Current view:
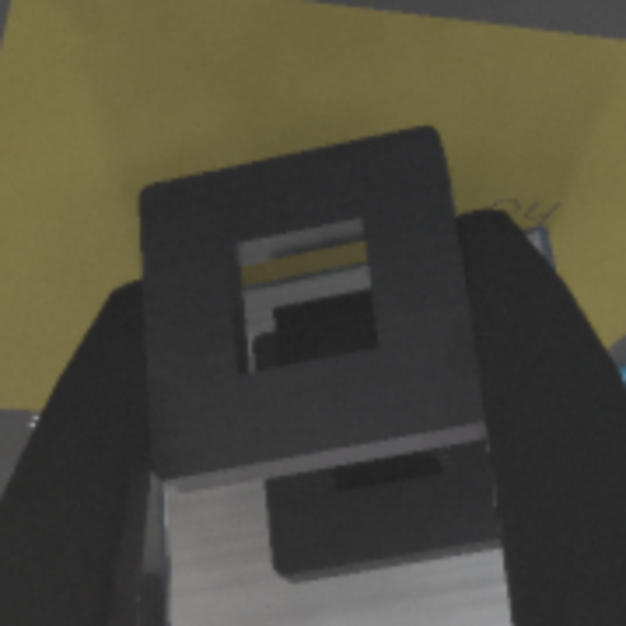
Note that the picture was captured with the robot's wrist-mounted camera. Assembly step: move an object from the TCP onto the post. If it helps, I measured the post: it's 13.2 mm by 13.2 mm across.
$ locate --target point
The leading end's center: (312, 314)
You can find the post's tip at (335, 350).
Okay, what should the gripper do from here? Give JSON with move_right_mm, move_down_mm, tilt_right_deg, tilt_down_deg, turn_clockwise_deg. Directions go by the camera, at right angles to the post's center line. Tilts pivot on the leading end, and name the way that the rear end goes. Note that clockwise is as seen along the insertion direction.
{"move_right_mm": 0.0, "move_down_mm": 0.0, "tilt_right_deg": 0, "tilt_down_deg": 0, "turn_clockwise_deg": 0}
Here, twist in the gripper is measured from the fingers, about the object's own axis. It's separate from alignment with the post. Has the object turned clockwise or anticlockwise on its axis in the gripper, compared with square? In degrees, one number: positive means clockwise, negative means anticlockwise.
0
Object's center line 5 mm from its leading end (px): (301, 296)
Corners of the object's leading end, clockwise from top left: (153, 207), (445, 146), (496, 437), (170, 497)
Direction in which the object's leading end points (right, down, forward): [0.21, 0.44, 0.87]
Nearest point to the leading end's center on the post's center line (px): (312, 314)
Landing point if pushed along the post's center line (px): (335, 350)
